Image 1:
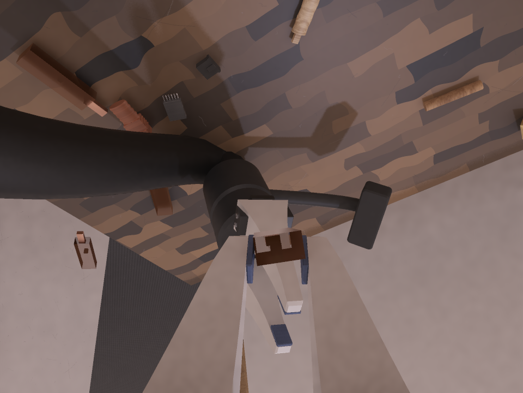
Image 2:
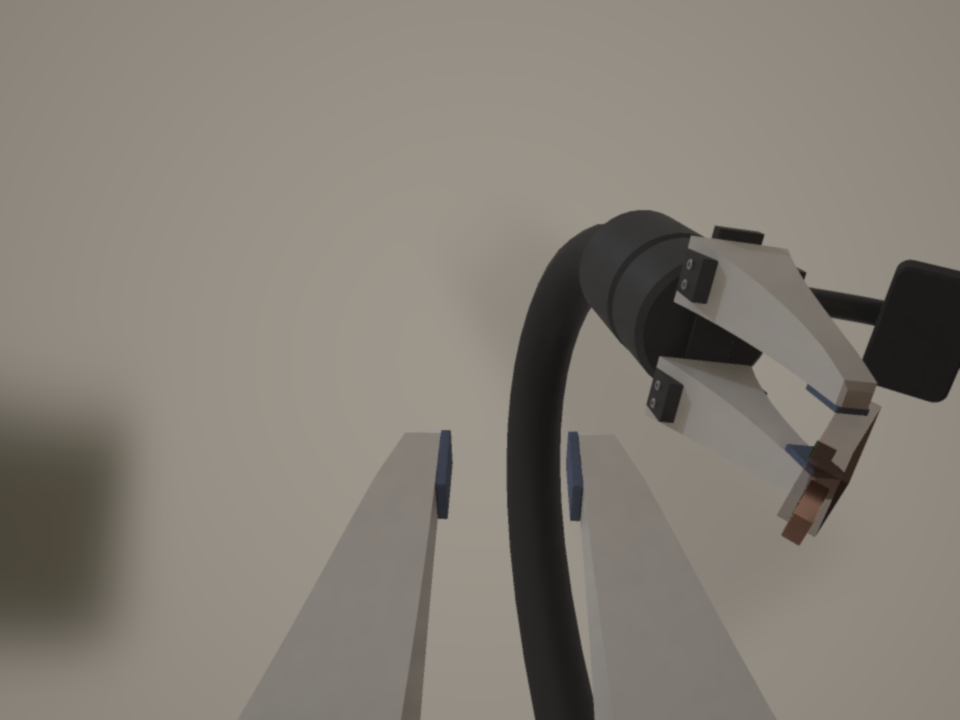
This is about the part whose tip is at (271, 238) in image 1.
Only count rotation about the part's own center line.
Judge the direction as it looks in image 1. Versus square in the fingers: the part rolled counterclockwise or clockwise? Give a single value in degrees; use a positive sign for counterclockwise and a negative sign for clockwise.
9
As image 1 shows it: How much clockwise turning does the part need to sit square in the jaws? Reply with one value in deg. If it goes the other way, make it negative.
9
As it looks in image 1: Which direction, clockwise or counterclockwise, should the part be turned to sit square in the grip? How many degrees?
Clockwise, 9°
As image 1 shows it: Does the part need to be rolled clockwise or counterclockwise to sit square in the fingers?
Clockwise
